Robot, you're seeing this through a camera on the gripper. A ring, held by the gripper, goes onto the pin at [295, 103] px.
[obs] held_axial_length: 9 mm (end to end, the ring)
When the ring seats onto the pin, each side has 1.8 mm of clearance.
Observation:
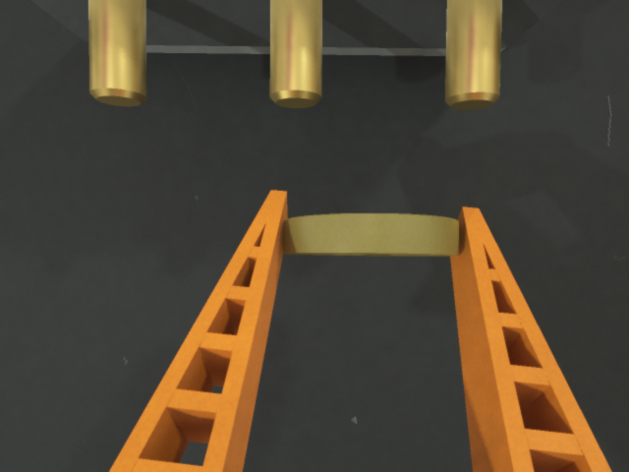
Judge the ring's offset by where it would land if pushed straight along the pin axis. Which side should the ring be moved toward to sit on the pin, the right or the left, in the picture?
left
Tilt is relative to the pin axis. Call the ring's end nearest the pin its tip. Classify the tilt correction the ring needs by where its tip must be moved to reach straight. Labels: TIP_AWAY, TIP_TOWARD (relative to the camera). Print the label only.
TIP_TOWARD
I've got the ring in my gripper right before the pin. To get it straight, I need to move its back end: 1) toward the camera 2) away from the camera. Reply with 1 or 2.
2
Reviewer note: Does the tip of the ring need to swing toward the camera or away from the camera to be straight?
The tip needs to swing 5.8° toward the camera.
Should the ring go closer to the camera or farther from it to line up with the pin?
Farther
